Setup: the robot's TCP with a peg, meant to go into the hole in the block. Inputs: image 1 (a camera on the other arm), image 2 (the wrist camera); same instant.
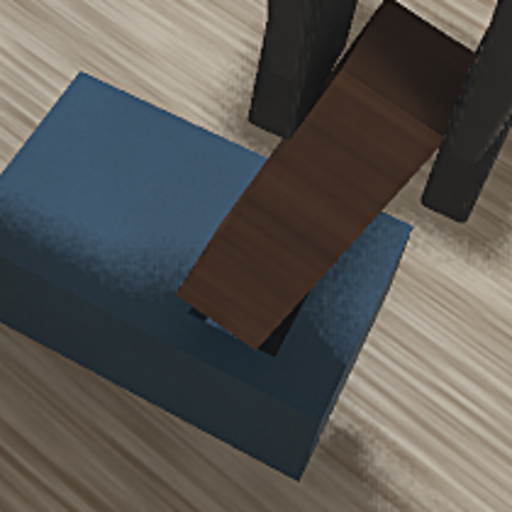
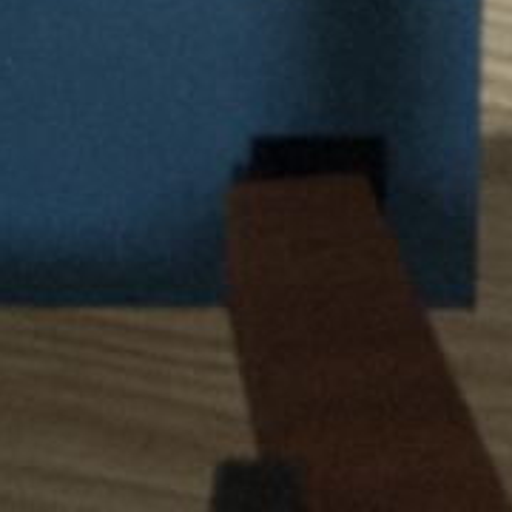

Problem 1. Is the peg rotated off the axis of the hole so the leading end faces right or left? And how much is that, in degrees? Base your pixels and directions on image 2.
14° left
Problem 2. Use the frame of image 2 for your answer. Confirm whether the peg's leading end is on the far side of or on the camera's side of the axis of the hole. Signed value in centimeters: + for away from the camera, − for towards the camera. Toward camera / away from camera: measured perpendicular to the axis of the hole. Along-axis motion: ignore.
0.3
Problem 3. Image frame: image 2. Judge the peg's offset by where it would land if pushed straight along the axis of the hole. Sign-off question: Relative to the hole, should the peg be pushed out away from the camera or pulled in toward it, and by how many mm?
In toward the camera, 3 mm
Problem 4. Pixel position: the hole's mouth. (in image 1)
[251, 298]
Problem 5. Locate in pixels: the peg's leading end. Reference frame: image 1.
[236, 286]
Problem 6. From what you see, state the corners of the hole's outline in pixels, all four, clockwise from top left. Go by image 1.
[228, 242], [313, 284], [275, 357], [187, 313]
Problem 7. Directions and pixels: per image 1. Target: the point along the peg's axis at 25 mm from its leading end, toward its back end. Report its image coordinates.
[298, 210]
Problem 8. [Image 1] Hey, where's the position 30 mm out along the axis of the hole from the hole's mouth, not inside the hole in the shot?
[280, 181]
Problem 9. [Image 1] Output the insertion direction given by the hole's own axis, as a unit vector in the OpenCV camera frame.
[-0.08, 0.71, 0.70]
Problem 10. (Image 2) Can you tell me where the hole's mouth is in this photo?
[317, 198]
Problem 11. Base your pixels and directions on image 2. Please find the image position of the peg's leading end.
[294, 241]
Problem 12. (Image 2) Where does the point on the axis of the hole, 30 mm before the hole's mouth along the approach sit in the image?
[295, 371]
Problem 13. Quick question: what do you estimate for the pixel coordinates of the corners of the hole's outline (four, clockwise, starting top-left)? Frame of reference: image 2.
[248, 134], [386, 135], [385, 260], [250, 259]
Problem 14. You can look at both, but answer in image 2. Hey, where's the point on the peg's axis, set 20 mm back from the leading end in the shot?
[330, 354]
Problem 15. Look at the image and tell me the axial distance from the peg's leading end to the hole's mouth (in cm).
0.5
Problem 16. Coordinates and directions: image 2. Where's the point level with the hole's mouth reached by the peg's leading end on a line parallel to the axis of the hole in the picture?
[298, 217]
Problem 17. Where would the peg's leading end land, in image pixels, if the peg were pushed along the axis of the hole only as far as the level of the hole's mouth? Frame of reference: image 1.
[232, 303]
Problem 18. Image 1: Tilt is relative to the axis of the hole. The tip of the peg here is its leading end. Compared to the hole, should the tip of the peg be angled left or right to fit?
Right.
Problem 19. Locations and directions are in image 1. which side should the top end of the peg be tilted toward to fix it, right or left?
left
